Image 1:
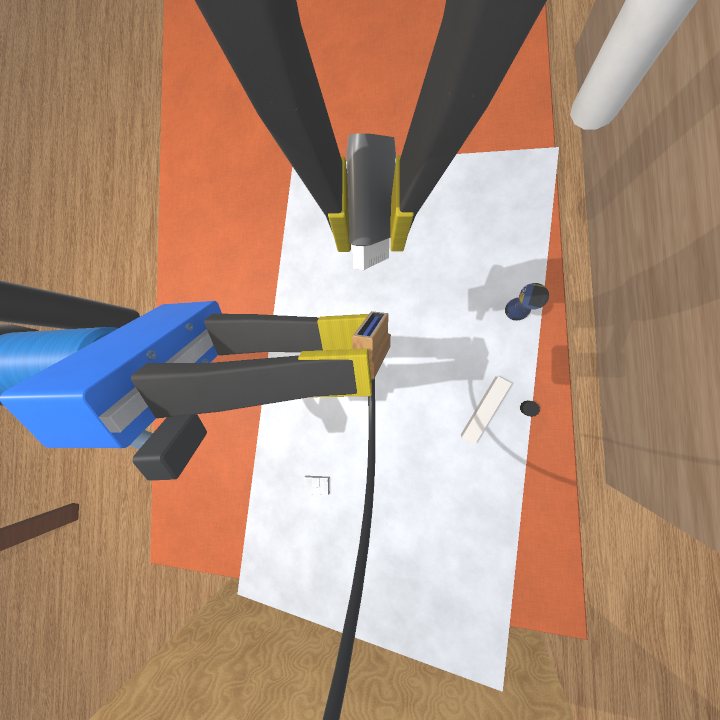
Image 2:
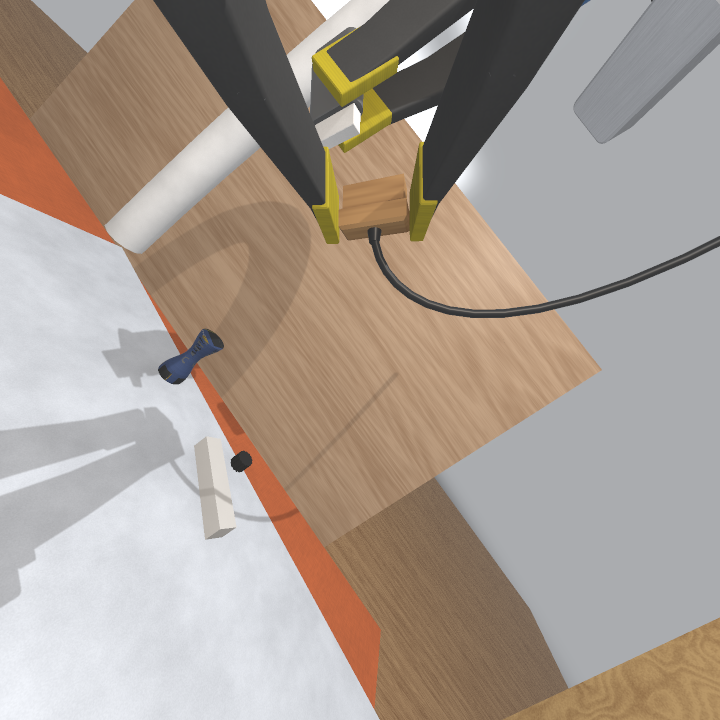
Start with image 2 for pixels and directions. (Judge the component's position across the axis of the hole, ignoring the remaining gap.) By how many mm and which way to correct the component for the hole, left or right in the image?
21.1 mm right
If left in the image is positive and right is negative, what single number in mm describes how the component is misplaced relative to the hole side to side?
+21.1 mm
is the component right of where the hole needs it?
no
